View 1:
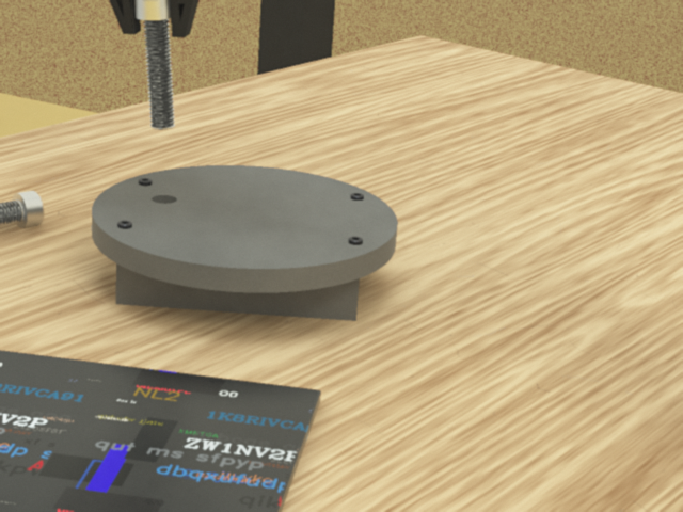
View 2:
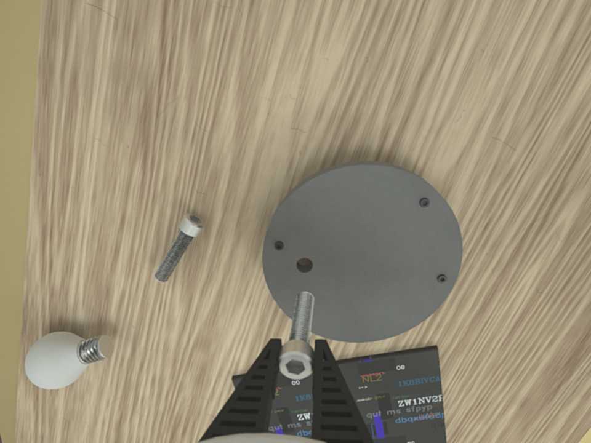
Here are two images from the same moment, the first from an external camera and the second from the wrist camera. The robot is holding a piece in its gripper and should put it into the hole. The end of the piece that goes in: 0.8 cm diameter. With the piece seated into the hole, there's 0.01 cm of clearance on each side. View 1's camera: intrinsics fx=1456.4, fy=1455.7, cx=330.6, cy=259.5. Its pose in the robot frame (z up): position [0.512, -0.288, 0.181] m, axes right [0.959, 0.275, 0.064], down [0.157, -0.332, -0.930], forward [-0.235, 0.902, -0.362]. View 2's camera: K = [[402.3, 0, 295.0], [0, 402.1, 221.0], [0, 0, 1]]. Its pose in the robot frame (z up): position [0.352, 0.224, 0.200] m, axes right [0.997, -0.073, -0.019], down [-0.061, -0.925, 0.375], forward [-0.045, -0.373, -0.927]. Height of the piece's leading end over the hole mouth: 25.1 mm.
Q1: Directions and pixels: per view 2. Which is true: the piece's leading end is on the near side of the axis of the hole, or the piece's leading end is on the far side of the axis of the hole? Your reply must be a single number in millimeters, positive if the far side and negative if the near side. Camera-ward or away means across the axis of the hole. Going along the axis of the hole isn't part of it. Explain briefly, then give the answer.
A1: View 2: tip at (305, 298), hole at (304, 265)
View 1: tip at (162, 126), hole at (164, 199)
Let g be the gap along the axis, d the offset away from view 2's camera, and s the offset to the right in view 2
s ≈ 0.3 mm
In view 2 it looks 14.5 mm out along the axis: 0.47 g + 0.88 d = 14.5
In view 1 it looks 22.8 mm out along the axis: 0.94 g - 0.3 d - 0.14 s = 22.8
Solving: g = 25.3 mm, d = 3.0 mm
=> 3.0

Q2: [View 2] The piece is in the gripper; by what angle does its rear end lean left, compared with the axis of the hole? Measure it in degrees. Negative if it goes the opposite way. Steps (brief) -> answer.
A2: Tip at (305, 298)
30 mm back along its center line: (298, 344)
If it were straight, that would be at (305, 343)
The difference has a component of 7.0 px left
At about 2.71 px/mm, that's 7.0 / 2.71 = 2.6 mm
Its rear end leans asin(2.6 / 30) = 5° that way, so its tip points right
=> 5
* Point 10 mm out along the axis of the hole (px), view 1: (165, 169)
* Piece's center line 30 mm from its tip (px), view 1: (156, 32)
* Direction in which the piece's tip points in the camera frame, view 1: [0.02, 0.94, 0.35]
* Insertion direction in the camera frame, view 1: [-0.06, 0.93, 0.36]
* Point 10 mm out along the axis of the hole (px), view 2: (304, 275)
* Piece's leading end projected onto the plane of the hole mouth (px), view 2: (305, 270)
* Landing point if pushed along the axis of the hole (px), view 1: (161, 202)

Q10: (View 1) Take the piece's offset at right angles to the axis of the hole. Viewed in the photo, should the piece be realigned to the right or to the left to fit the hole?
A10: Right

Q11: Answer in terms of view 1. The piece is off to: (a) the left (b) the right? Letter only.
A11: a
